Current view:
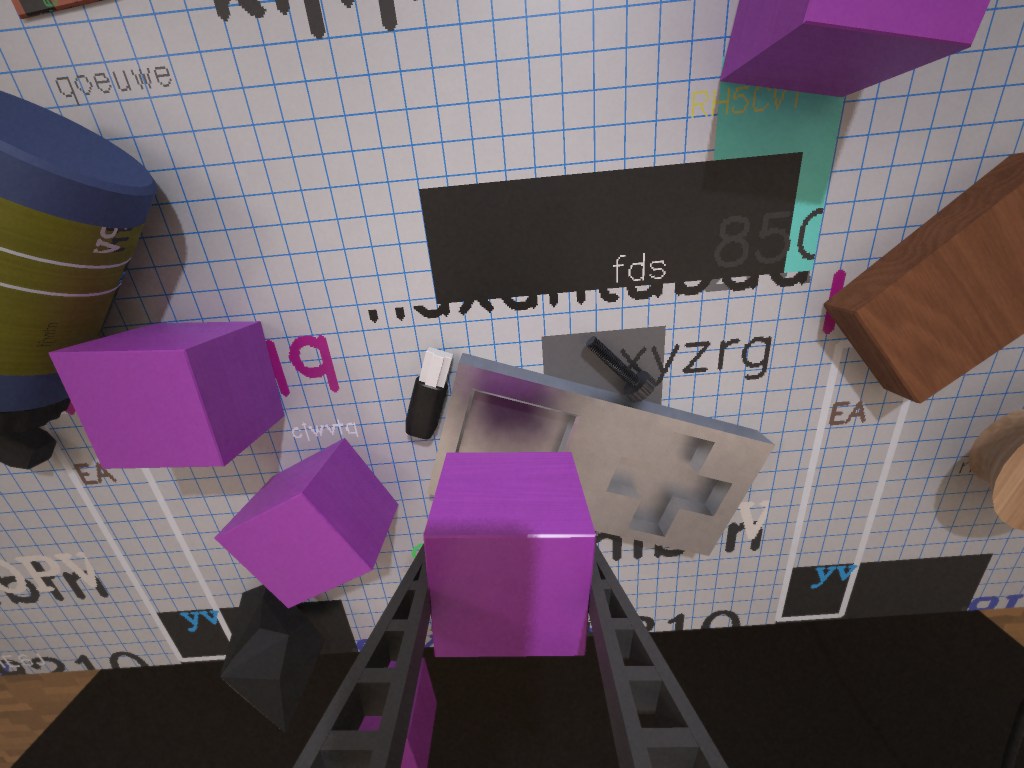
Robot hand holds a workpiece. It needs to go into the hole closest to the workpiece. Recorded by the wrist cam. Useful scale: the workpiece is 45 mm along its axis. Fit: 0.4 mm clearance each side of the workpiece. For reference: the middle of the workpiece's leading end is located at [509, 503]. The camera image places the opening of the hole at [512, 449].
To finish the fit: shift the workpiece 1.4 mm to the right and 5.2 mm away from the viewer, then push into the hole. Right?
No. That move goes the wrong way. Twist the workpiece 15.6 degrees clockwise, as seen from its back end. Shift the workpiece 1.4 mm to the right and 5.2 mm toward the viewer. Then guide it straight in.
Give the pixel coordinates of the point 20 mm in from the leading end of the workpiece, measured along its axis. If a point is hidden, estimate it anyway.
[509, 539]
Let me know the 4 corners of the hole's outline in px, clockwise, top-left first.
[474, 392], [576, 417], [545, 501], [451, 479]
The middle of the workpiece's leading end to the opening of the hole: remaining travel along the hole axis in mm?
32.4 mm
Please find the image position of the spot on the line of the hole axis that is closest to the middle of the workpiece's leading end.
[512, 492]
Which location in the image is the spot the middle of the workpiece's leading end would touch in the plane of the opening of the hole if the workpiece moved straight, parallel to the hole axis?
[509, 459]
